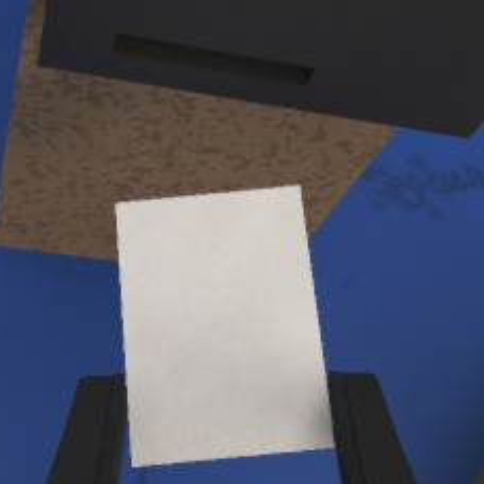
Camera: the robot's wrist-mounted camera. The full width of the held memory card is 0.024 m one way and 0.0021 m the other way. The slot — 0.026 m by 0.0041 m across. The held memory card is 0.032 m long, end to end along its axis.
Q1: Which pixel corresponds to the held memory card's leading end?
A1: (207, 195)
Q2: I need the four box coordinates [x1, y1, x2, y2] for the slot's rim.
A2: [111, 33, 315, 86]
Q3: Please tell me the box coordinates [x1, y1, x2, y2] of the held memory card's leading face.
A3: [115, 184, 299, 205]
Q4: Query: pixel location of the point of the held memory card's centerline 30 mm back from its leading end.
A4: (231, 439)
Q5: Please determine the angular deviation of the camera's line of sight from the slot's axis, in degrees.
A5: 52 degrees
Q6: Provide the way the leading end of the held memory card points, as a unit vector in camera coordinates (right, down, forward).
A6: [-0.09, -0.93, 0.35]
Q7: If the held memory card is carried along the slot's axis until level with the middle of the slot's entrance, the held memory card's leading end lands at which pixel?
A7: (208, 115)
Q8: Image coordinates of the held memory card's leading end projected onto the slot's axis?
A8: (213, 144)
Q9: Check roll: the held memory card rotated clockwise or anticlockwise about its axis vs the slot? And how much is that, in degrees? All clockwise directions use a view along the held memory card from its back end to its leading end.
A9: Anticlockwise, 17 degrees
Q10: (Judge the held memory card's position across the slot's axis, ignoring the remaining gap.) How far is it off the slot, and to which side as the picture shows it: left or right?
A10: 0.6 mm to the left
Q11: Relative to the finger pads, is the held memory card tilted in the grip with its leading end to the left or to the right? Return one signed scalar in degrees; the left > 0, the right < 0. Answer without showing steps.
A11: 5
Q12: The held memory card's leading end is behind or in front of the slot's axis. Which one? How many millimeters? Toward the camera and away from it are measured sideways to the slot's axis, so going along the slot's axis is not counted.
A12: Behind, 12.3 mm
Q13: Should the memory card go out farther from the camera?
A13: No
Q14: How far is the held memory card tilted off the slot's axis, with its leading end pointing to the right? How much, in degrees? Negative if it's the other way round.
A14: -6
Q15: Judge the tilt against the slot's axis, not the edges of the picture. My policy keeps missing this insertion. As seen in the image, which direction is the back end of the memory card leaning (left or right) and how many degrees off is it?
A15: Right, 6 degrees
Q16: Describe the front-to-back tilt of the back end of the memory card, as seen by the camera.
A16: Leaning away from the camera
